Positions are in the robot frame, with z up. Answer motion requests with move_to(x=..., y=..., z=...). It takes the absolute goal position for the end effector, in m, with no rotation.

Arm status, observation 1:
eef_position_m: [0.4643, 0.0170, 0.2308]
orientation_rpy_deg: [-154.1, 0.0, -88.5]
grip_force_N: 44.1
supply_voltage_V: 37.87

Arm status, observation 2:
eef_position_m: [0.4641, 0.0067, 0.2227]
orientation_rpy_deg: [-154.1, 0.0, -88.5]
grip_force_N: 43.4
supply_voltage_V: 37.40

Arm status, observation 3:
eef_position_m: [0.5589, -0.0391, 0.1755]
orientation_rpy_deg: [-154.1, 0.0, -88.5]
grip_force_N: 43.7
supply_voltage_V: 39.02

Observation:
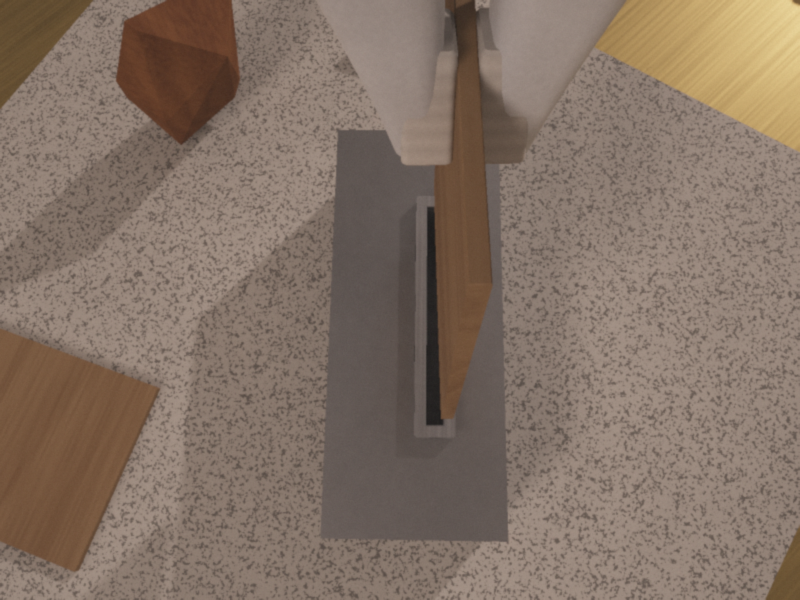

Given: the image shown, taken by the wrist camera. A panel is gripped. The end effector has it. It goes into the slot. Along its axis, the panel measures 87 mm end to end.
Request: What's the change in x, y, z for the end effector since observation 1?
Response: [0.0946, -0.0561, -0.0553]
